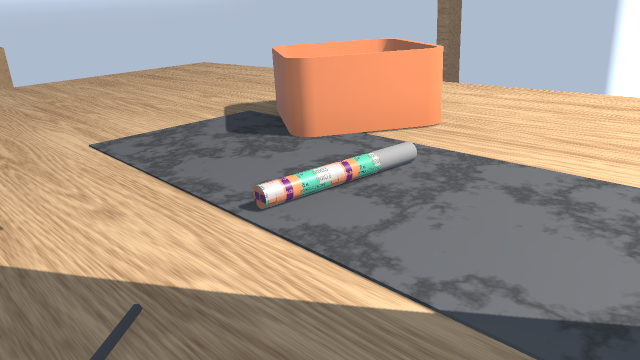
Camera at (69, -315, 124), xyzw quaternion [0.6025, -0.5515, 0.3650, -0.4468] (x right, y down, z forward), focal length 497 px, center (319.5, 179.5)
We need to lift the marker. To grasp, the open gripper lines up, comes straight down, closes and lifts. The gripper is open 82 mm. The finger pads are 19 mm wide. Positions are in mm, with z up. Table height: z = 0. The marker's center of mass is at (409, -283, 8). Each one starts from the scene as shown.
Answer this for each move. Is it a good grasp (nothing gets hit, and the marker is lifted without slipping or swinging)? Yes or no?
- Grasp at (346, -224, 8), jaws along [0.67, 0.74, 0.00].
No
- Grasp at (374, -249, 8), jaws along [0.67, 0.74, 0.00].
Yes
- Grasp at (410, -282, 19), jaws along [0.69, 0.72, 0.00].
No
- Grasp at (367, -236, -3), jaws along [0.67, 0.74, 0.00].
No
